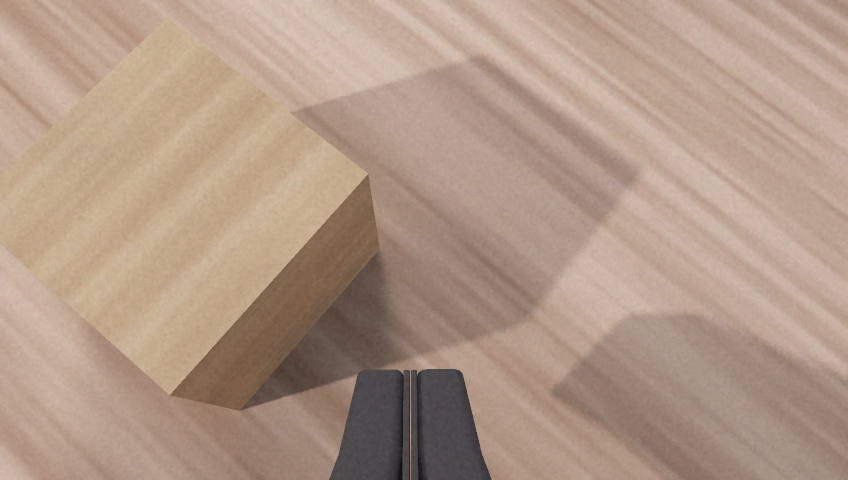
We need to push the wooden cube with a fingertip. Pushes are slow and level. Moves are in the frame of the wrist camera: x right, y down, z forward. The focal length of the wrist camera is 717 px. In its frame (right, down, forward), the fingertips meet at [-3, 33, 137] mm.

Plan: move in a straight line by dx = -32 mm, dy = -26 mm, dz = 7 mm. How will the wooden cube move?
It slides along with almost no turn.
